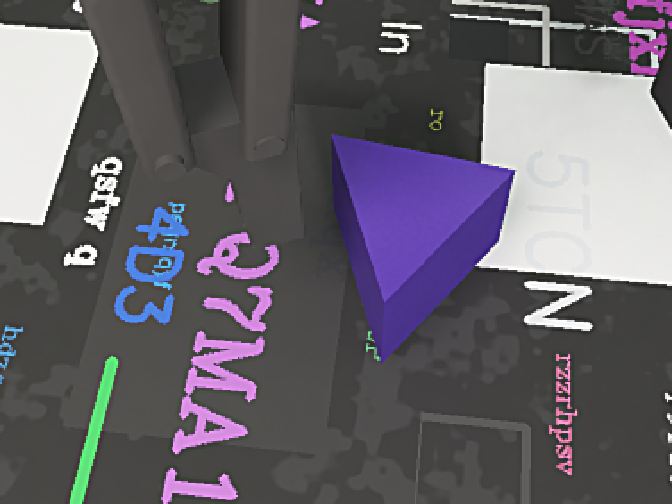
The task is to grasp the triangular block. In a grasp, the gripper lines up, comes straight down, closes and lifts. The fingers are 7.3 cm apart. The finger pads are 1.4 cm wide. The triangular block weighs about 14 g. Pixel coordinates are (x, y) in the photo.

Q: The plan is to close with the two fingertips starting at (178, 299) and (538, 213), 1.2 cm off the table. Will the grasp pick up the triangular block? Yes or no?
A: Yes
